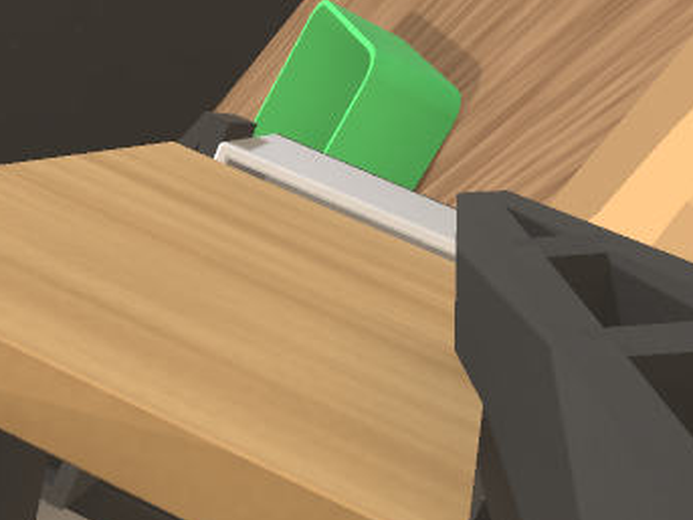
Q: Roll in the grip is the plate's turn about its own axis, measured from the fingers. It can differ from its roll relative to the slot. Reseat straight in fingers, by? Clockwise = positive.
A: -26°

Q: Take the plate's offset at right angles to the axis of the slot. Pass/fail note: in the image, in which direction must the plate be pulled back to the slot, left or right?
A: Right

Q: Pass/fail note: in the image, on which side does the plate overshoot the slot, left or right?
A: Left

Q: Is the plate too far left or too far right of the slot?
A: left

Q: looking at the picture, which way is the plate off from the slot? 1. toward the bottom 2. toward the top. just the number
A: 2

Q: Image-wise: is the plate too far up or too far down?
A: Too far up

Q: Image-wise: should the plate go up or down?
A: Down
